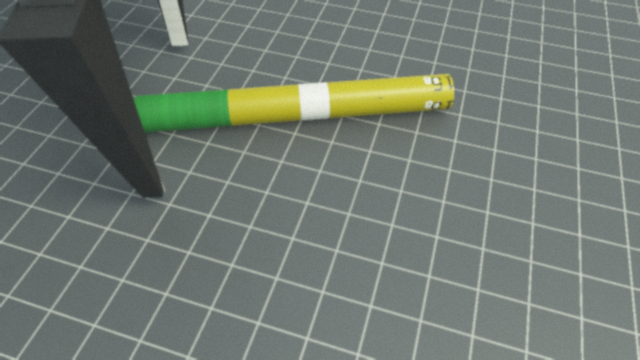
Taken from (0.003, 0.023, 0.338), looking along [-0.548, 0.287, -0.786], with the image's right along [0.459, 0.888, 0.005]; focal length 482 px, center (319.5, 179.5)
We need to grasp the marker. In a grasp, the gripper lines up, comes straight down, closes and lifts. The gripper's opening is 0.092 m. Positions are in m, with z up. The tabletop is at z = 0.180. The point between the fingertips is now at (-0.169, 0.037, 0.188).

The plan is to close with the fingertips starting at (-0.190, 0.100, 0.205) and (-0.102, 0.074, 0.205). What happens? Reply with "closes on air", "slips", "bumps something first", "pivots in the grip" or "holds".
closes on air
